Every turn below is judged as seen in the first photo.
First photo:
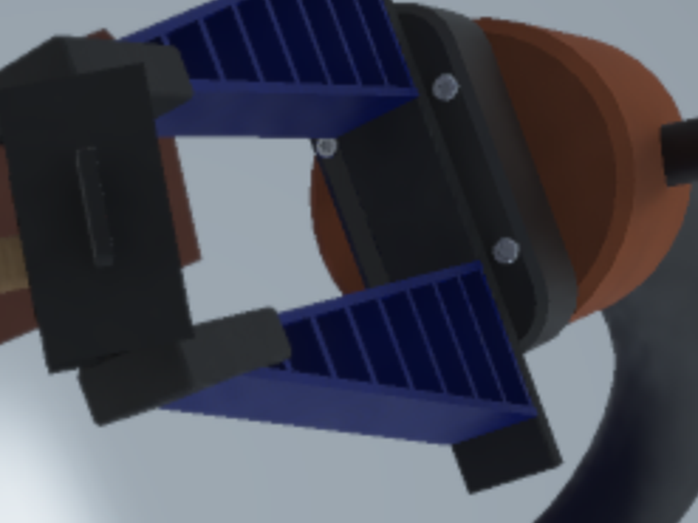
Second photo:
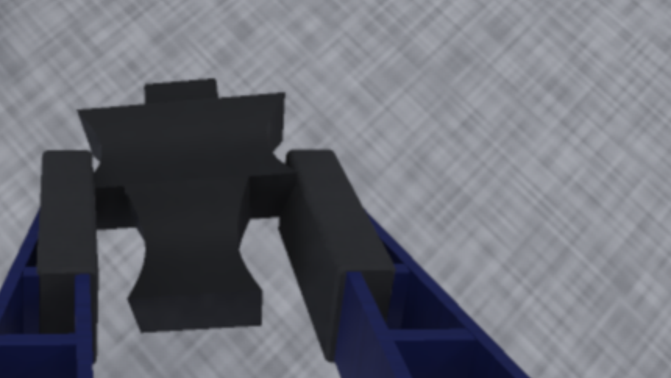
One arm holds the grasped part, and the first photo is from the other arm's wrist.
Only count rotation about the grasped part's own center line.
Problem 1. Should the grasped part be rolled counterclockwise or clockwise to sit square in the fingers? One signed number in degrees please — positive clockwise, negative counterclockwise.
-10
